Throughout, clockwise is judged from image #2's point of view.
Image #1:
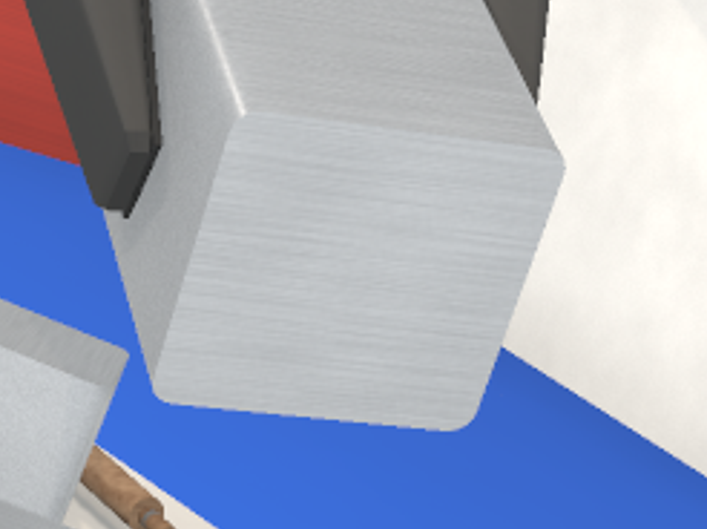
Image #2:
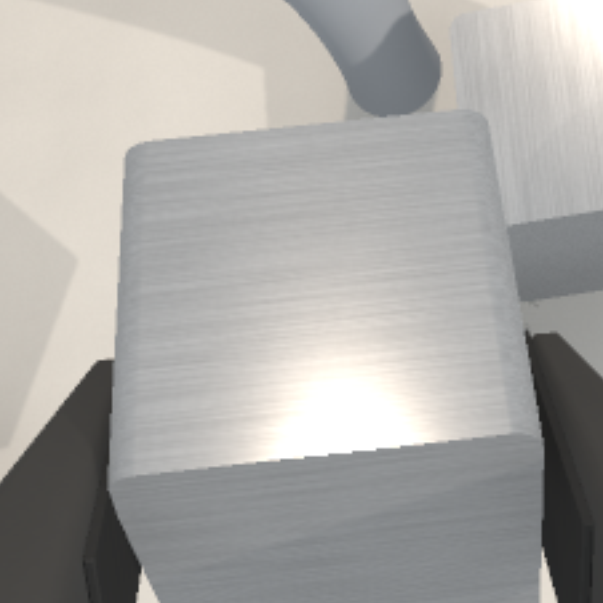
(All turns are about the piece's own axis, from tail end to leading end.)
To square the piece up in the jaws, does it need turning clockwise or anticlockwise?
Clockwise
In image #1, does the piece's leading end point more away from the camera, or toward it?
Toward
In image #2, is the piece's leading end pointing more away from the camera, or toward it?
Away
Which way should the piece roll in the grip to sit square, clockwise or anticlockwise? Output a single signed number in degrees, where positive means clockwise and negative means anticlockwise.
4
